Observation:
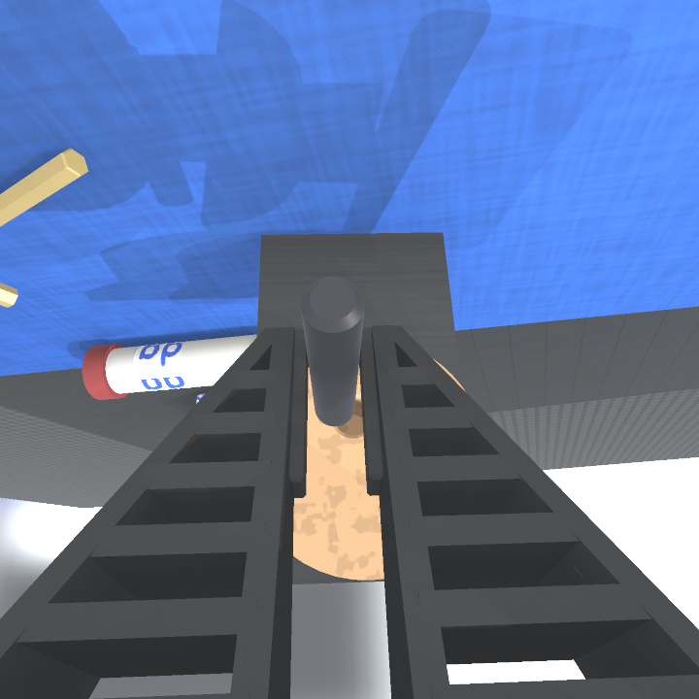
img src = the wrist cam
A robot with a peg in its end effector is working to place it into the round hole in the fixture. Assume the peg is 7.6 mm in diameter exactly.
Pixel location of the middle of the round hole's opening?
[353, 415]
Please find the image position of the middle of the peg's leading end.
[334, 408]
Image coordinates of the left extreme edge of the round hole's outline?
[333, 414]
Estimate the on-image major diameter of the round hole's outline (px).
39
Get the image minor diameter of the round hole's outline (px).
37
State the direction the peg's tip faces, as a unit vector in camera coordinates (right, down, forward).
[-0.02, 0.40, 0.91]
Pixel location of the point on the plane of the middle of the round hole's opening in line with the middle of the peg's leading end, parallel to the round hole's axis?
[335, 430]
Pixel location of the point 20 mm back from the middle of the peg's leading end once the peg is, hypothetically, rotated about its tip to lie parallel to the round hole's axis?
[333, 371]
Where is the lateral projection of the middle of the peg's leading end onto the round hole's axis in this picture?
[355, 392]
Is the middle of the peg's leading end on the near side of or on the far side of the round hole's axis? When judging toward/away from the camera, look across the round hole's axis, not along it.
Near side
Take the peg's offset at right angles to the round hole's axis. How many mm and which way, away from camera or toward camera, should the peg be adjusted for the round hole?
3.5 mm away from the camera.
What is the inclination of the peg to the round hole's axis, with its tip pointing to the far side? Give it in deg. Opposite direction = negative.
-1
